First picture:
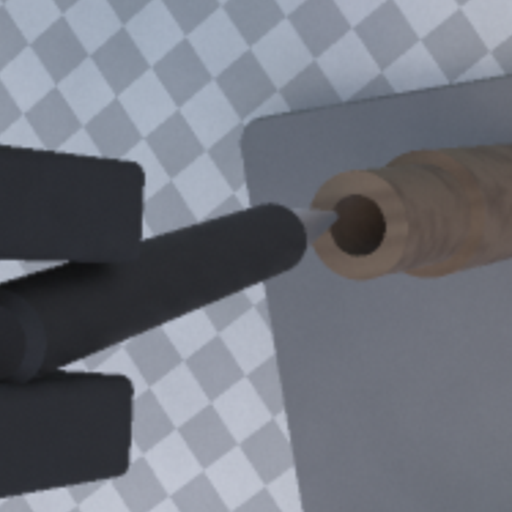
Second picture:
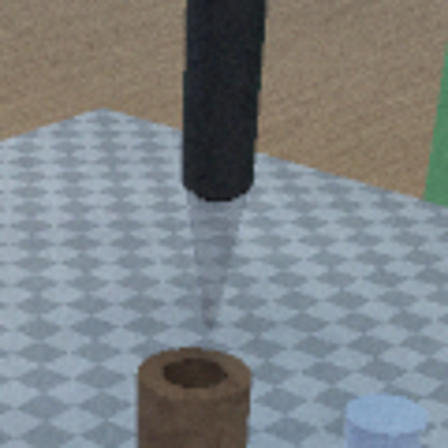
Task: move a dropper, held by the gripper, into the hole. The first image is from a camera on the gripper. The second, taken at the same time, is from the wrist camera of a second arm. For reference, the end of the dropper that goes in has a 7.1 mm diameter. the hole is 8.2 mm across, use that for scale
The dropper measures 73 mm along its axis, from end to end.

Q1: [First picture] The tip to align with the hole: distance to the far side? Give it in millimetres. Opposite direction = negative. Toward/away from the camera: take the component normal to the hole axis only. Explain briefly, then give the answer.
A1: The first picture: tip at (332, 216), hole at (357, 225)
The second picture: tip at (209, 325), hole at (194, 373)
Let g be the gap along the axis, d the offset away from the first picture's camera, and s the offset downward in the first picture
s ≈ -1.6 mm
In the first picture it looks 2.8 mm out along the axis: 0.5 g + 0.86 d + 0.01 s = 2.8
In the second picture it looks 5.7 mm out along the axis: 0.9 g + 0.4 d - 0.2 s = 5.7
Solving: g = 6.1 mm, d = -0.3 mm
=> 0.3
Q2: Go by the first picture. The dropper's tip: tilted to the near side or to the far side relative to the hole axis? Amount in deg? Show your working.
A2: If it were straight, the dropper would be seen about 31° from end-on
It's seen about 22° from end-on
Its tail end leans 31 - 22 = 9° to the near side, so its tip points to the far side
=> far side, 9 deg
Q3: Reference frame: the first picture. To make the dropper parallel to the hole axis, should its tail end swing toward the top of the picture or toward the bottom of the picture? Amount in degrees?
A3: up, 4 deg
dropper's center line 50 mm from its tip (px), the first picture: (135, 288)
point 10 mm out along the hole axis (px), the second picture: (197, 295)
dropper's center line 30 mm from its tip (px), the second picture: (222, 76)
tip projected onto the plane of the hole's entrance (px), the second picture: (207, 372)
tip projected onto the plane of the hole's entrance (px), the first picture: (357, 212)
